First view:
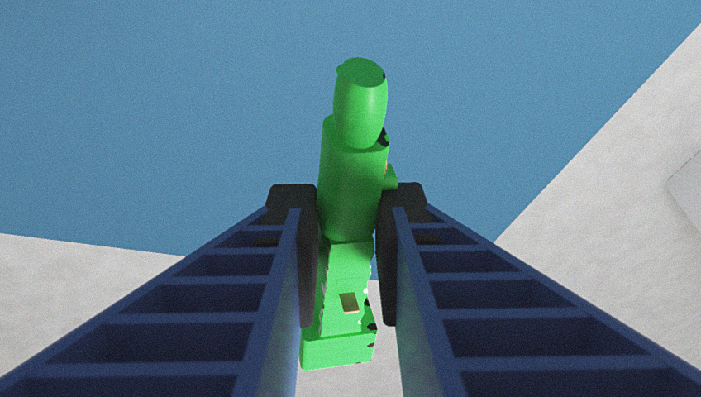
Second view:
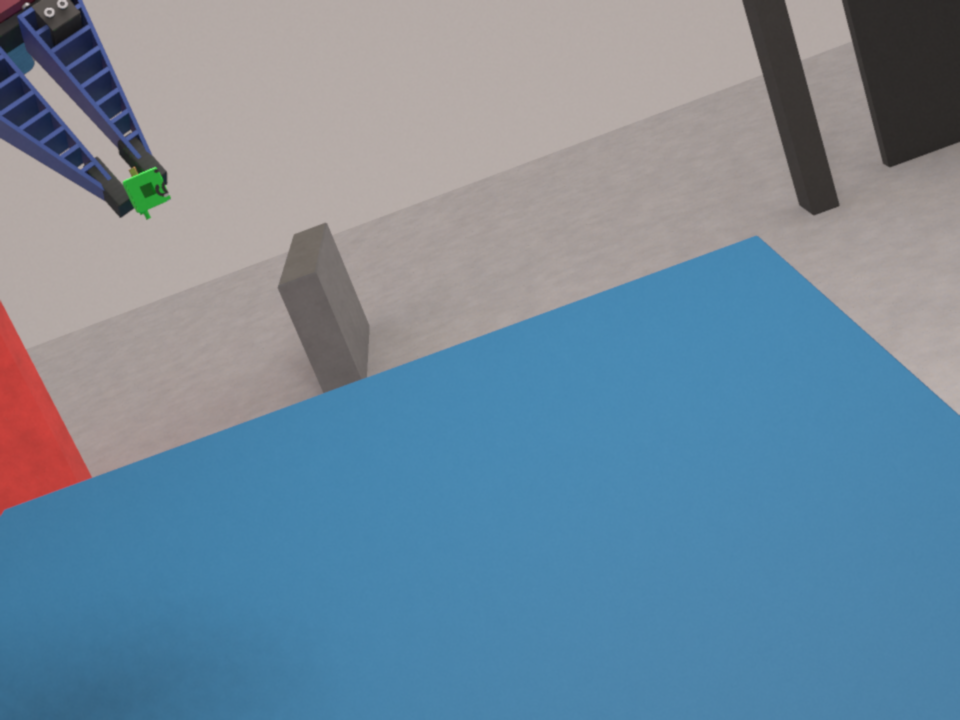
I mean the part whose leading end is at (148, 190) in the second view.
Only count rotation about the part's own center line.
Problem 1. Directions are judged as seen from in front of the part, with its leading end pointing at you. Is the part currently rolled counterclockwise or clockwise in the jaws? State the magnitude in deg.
12 degrees clockwise
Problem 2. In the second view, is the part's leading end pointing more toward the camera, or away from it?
Toward
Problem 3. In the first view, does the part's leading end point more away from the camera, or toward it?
Away
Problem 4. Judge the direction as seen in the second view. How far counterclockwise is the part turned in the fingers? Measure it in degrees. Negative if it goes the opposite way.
-12
